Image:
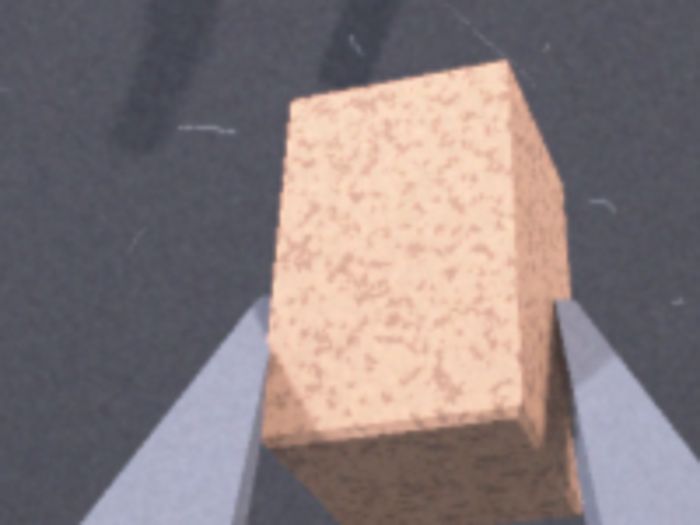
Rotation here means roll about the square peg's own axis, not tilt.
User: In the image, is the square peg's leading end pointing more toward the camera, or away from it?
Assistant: Away

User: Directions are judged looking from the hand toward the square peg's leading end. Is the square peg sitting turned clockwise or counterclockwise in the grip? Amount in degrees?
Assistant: 19° counterclockwise

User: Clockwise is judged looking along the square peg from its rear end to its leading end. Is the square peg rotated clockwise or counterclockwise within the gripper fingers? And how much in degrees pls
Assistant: 19° counterclockwise
